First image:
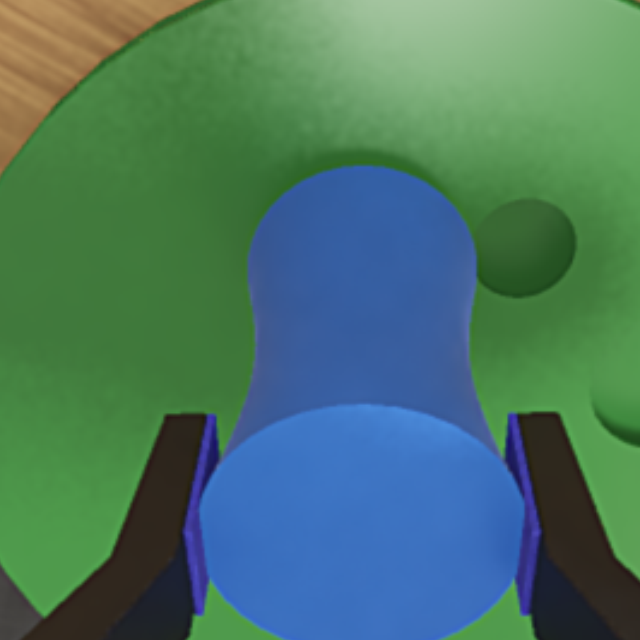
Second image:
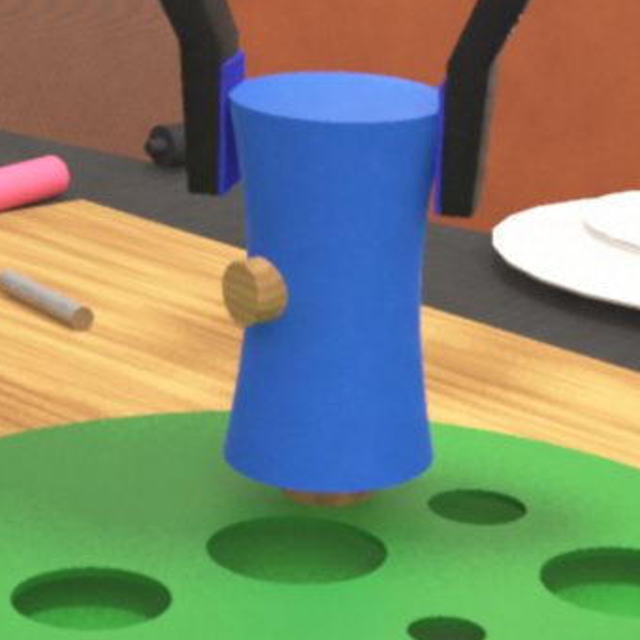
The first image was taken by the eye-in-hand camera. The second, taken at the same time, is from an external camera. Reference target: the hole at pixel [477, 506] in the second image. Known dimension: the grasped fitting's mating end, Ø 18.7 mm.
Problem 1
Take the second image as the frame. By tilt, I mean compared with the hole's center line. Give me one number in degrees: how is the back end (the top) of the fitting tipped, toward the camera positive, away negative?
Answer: +2°
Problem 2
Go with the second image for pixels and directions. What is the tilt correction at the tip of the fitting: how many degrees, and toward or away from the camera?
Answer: 2° toward the camera
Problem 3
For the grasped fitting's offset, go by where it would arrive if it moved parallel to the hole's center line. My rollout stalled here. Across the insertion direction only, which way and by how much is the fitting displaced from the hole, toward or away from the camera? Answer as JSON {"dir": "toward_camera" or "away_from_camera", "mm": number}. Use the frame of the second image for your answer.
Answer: {"dir": "away_from_camera", "mm": 4}
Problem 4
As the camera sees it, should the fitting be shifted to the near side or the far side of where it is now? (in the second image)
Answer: the near side
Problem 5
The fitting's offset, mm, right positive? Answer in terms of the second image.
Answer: -29 mm
